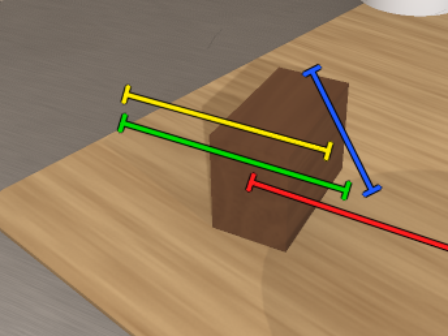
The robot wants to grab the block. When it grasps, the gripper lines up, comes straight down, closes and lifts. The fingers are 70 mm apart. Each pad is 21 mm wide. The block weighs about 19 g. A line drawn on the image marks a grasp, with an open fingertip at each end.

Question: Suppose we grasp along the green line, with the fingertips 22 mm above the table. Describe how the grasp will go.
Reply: It's held firmly, and lifts cleanly.
